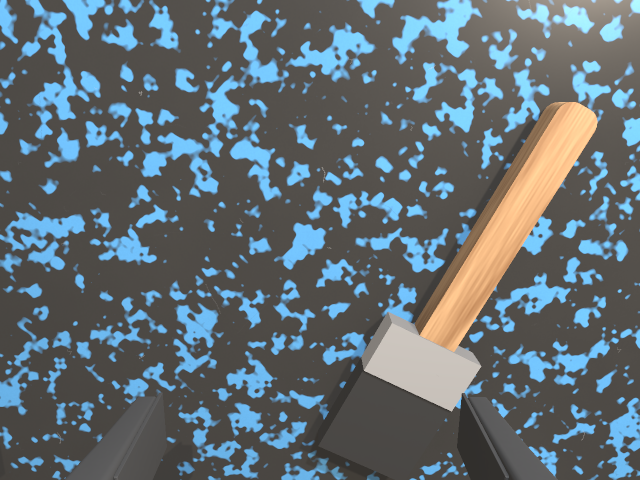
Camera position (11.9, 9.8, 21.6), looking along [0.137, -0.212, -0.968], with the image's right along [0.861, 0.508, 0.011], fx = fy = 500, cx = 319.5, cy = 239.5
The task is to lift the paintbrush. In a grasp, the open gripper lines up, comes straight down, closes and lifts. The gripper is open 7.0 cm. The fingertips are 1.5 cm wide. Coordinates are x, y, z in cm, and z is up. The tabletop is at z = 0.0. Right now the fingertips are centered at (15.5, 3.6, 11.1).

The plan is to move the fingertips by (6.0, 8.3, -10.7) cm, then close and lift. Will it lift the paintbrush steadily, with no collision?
Yes

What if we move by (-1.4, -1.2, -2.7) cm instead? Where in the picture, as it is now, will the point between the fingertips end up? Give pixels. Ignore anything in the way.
(250, 375)

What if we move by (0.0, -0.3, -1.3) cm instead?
(306, 400)
